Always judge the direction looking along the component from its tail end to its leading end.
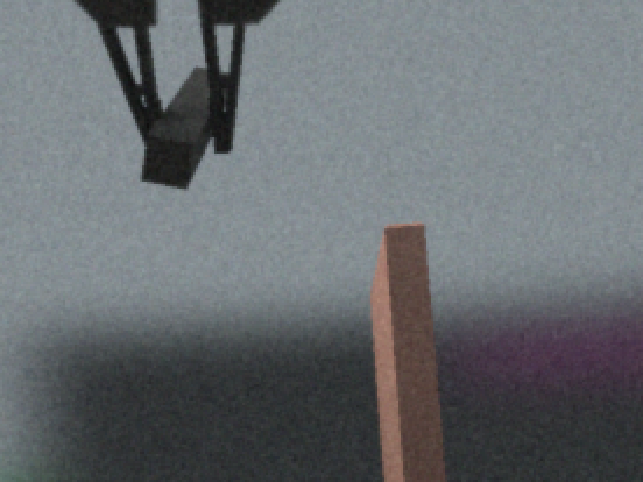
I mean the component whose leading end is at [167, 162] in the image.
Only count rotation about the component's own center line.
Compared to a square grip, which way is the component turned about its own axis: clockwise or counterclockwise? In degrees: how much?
counterclockwise, 16.6°

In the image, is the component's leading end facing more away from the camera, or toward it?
toward

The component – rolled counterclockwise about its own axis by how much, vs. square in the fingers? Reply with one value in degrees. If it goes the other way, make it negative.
16.6
